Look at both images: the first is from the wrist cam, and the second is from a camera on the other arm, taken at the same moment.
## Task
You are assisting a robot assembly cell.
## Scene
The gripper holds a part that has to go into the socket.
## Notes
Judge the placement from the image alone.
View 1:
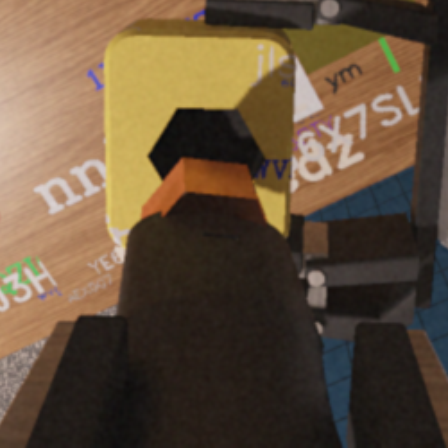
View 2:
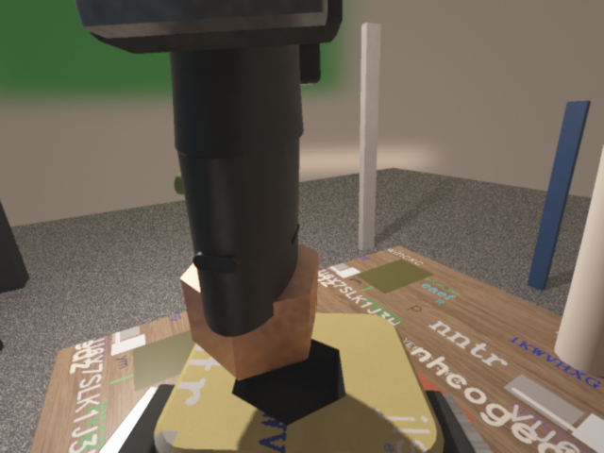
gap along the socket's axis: 13 mm
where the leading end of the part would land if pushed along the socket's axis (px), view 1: [209, 185]
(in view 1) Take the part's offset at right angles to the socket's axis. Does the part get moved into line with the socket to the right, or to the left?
left
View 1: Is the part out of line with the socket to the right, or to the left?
right
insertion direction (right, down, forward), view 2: [-0.02, 0.94, 0.33]
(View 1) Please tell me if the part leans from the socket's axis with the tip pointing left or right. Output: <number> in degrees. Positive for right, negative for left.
-8
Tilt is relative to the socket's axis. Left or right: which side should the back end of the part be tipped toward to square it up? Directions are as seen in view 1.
Left
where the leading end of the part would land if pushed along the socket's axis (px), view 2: [260, 371]
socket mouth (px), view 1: [206, 157]
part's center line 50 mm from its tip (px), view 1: [223, 369]
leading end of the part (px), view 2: [258, 328]
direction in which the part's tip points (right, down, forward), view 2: [-0.02, 0.89, 0.45]
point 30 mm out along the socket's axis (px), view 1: [195, 216]
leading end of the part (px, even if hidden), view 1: [205, 210]
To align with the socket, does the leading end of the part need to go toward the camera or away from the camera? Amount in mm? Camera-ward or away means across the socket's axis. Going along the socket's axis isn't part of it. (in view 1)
toward, 7 mm
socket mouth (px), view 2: [290, 369]
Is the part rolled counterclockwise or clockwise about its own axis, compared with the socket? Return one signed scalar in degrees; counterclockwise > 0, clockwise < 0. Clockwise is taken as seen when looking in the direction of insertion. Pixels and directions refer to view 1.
-9
